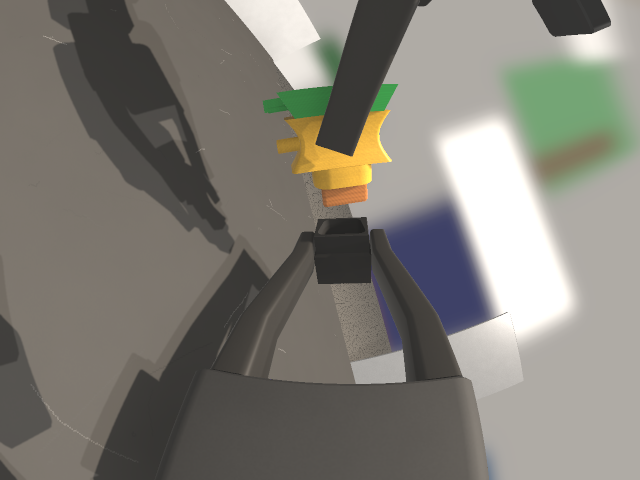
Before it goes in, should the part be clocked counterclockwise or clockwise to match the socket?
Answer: clockwise

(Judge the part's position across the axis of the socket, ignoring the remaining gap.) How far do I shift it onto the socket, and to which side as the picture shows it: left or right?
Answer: 2 mm to the left

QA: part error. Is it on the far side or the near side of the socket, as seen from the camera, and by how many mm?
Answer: Near side, 2 mm
